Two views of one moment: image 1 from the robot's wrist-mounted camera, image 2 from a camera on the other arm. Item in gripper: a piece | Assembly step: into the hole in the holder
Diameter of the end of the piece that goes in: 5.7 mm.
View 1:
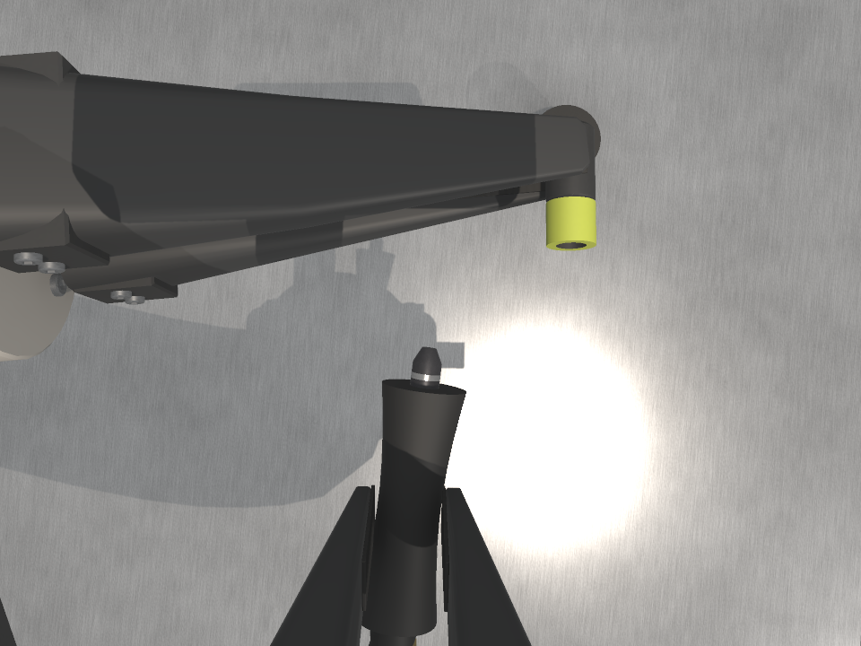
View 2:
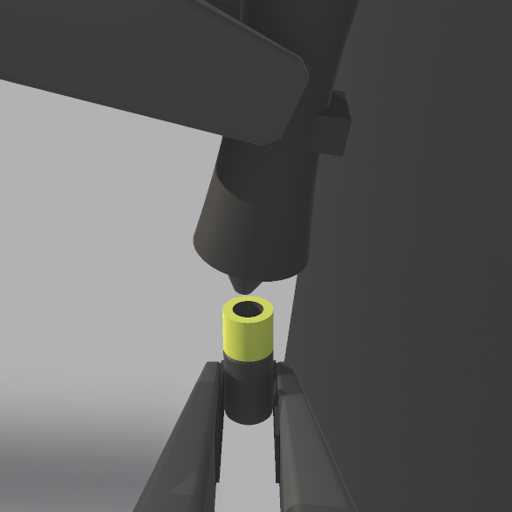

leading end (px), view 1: (429, 347)
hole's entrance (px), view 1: (571, 245)
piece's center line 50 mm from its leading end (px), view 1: (397, 600)
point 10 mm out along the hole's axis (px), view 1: (571, 296)
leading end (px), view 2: (243, 288)
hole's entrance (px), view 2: (248, 309)
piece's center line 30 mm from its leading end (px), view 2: (280, 98)
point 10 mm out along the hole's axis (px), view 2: (247, 262)
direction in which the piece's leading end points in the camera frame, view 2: [-0.15, 0.86, 0.49]
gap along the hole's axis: 0.0204 m
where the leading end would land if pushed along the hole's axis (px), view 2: (244, 403)
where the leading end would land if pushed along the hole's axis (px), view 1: (430, 243)
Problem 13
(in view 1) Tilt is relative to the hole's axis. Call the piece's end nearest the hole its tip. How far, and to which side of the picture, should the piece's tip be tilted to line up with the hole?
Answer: 8° to the left
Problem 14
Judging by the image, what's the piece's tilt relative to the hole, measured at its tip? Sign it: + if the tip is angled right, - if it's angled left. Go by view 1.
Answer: 8°
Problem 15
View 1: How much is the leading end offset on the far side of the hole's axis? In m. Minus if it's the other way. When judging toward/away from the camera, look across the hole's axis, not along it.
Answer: -0.0033
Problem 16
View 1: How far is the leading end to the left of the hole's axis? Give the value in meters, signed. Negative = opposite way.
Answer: +0.0276
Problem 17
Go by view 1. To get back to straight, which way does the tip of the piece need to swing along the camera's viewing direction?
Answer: Away from the camera
